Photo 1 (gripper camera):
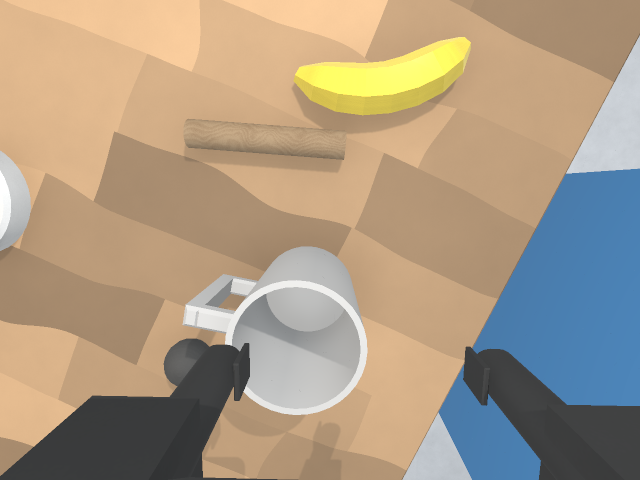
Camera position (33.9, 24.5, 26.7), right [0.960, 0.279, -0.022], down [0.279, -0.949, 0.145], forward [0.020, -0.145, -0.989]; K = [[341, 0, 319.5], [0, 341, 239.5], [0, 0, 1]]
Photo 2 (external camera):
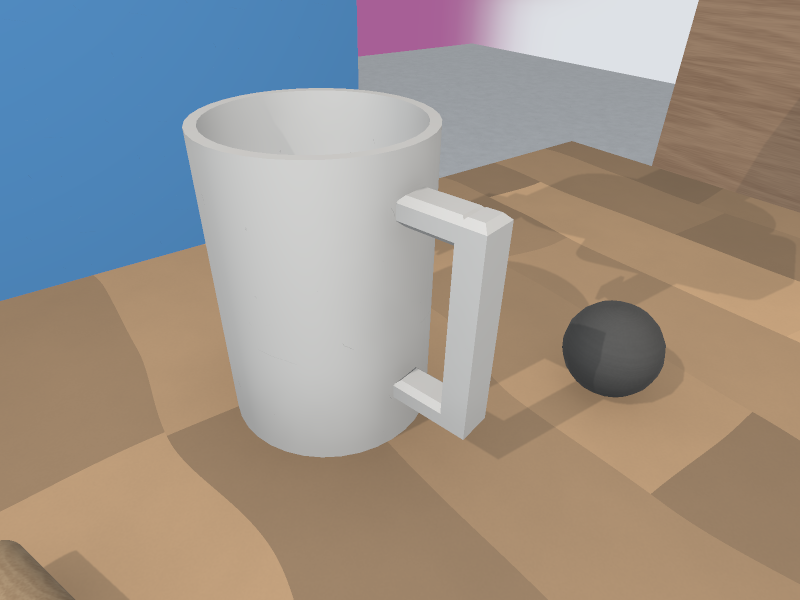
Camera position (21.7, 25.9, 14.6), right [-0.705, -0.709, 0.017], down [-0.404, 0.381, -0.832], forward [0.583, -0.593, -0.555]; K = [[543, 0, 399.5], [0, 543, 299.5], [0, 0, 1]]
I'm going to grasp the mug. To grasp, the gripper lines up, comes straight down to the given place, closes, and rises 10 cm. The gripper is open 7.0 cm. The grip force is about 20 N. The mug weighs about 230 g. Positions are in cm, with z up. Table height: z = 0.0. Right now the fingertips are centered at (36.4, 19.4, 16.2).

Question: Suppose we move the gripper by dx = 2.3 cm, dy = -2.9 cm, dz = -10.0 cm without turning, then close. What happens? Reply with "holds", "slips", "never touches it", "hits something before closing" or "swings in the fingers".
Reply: holds

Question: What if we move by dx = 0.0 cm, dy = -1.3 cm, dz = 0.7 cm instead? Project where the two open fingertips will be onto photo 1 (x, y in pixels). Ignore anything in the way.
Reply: (235, 406) and (458, 410)

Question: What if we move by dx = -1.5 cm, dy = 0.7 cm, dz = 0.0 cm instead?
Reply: (211, 328) and (426, 331)

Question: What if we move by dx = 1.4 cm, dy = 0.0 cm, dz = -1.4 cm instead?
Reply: (294, 350) and (484, 353)

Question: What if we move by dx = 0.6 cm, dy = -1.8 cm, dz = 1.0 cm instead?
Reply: (245, 434) and (474, 439)

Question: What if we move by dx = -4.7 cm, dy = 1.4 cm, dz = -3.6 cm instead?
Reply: (169, 258) and (334, 260)

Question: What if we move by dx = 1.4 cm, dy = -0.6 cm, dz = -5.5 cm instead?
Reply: (299, 322) and (441, 324)
